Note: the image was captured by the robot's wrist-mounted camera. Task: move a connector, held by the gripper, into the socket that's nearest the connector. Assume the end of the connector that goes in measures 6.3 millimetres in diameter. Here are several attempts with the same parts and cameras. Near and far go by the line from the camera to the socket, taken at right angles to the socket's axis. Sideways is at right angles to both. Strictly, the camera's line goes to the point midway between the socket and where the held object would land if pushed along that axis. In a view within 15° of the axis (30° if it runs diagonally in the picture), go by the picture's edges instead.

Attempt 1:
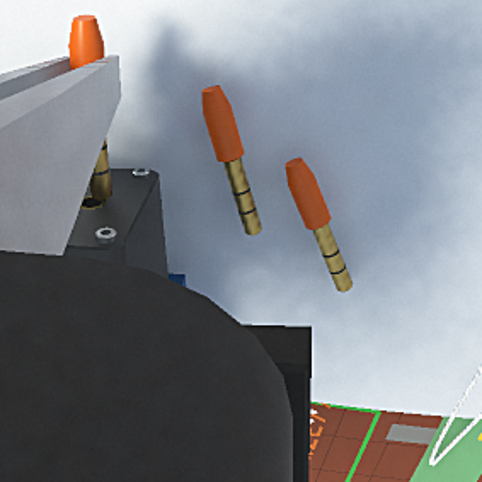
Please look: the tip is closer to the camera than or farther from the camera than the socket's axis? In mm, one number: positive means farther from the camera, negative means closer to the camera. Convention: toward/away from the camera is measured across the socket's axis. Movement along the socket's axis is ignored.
0.5
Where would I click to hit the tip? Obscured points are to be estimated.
[102, 197]
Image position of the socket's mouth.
[91, 202]

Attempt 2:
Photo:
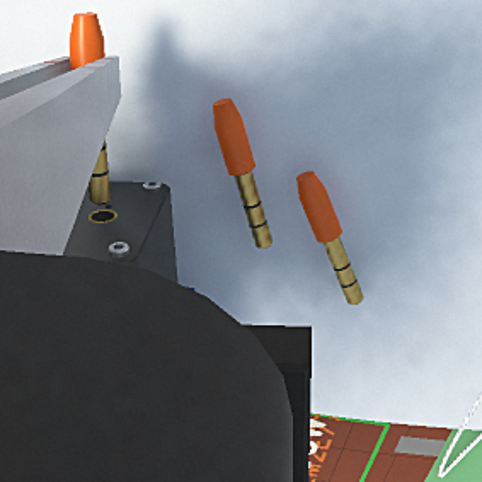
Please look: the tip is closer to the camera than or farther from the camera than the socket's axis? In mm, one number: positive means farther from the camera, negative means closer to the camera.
0.2
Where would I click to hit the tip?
[100, 201]
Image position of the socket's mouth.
[102, 216]
